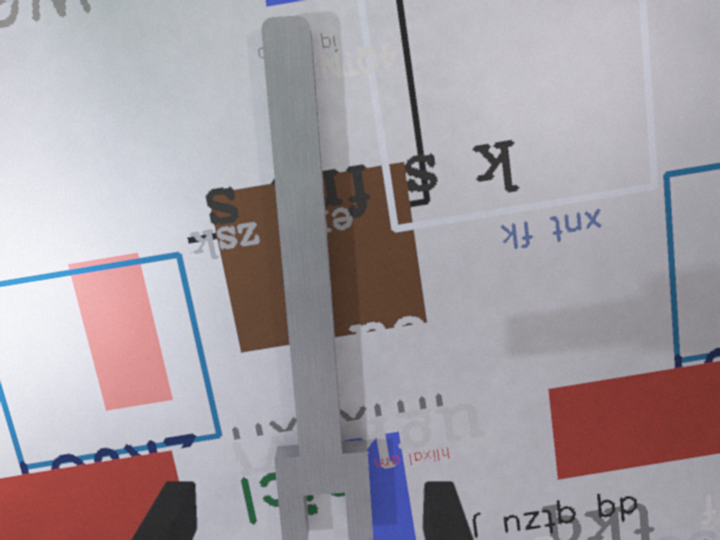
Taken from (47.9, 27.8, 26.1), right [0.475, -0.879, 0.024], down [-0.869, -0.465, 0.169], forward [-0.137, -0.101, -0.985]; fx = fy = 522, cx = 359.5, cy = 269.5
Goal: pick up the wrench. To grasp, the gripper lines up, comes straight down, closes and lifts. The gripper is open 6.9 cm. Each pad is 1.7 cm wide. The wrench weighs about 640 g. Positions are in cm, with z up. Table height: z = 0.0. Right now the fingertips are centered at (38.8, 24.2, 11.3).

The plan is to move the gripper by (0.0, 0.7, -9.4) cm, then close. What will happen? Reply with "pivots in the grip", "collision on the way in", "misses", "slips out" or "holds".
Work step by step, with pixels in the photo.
Open fingertips: (238, 378) and (381, 379)
Their height above the table: 1.9 cm
Way in: clear.
Between the pads: nothing. They close 0.7 cm short of it.
Answer: misses
